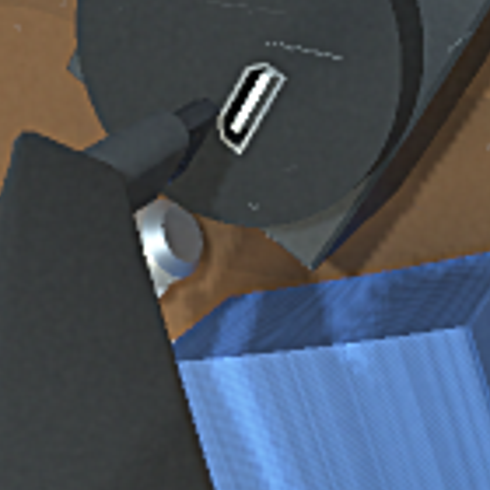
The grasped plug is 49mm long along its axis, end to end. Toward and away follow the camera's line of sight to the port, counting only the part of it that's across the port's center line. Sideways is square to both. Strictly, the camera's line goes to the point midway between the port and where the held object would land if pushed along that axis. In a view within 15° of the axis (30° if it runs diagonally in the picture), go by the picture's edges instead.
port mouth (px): [247, 105]
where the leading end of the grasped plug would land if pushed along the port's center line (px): [224, 114]
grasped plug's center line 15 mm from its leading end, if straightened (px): [136, 162]
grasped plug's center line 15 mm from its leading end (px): [130, 170]

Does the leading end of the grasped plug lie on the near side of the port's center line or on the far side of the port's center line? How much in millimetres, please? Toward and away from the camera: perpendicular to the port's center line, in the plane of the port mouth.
far side, 4 mm
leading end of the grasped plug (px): [192, 131]

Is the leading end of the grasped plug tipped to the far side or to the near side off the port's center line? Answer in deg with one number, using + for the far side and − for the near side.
-6

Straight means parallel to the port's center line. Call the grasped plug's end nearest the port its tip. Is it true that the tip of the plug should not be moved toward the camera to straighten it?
Yes
